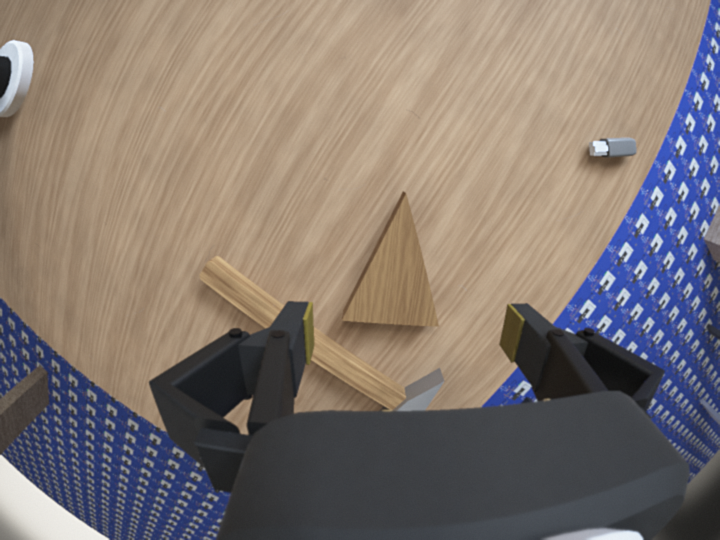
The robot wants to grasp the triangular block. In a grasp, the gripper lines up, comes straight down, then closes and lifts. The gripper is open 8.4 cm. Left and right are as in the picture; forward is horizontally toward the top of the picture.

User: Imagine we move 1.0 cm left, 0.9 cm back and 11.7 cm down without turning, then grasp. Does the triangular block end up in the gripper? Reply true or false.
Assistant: true

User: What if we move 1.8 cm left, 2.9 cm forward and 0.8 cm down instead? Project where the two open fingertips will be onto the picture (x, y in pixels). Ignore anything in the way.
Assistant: (272, 252) and (468, 256)

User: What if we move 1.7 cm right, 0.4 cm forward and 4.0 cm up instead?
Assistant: (350, 370) and (581, 360)

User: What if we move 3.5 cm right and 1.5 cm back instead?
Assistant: (394, 354) and (558, 347)

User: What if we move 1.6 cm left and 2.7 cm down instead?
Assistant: (288, 299) and (454, 301)
